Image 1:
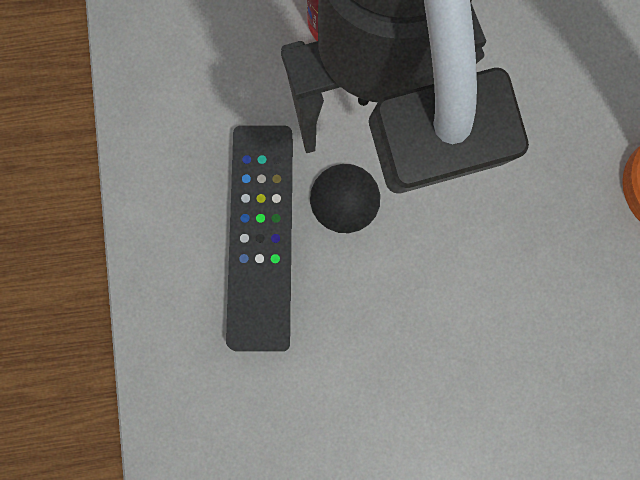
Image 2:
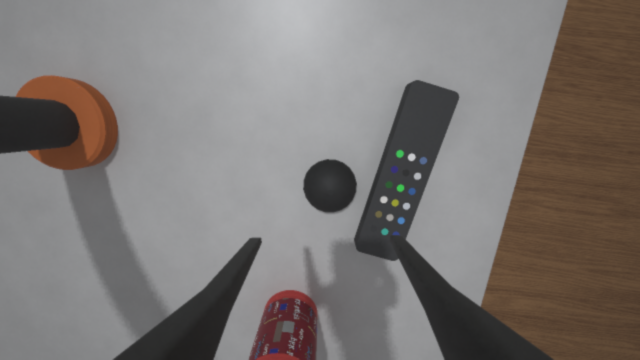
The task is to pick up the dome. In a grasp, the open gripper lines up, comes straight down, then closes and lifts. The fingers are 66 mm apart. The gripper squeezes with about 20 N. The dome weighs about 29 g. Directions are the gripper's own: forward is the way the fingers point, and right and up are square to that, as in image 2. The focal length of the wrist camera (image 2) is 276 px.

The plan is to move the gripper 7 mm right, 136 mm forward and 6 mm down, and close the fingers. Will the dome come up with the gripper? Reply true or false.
false
